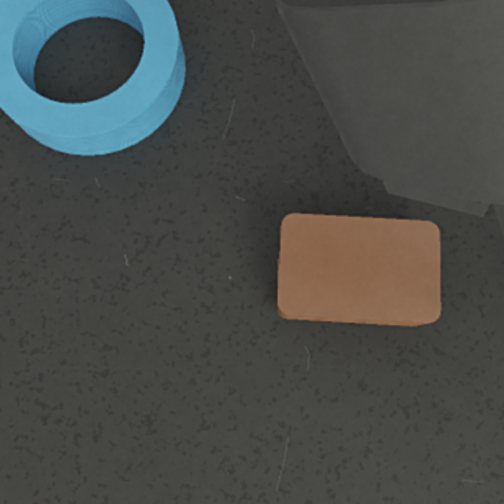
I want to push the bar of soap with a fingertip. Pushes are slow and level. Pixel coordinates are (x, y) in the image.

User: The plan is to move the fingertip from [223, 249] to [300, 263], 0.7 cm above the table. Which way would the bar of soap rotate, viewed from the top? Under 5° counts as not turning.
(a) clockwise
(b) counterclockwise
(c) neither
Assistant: c
